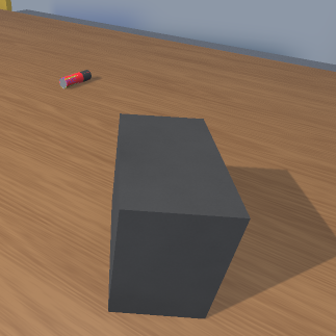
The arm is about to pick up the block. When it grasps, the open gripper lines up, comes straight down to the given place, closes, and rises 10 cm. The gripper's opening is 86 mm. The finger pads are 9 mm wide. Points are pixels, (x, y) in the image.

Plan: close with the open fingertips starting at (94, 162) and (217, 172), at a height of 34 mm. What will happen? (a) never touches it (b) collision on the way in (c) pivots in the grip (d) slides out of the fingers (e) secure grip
e
